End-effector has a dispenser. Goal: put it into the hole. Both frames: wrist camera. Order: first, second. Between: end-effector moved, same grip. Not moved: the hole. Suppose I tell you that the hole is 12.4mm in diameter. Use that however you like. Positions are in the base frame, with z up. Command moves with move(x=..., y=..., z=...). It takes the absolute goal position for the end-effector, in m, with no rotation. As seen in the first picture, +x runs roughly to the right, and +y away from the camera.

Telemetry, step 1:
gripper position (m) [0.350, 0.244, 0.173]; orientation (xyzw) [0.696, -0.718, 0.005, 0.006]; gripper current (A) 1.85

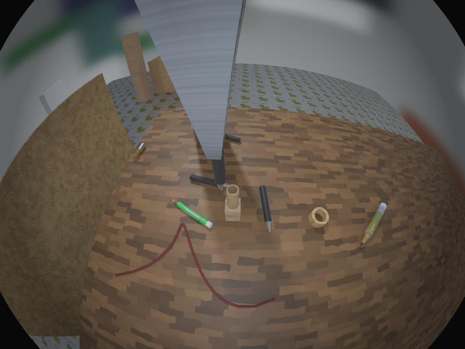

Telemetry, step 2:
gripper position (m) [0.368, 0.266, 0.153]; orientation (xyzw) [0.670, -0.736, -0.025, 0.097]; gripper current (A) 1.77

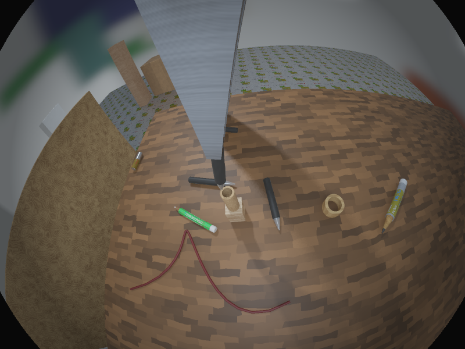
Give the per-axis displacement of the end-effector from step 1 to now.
[0.018, 0.022, -0.020]
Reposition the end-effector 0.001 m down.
move(x=0.368, y=0.266, z=0.152)
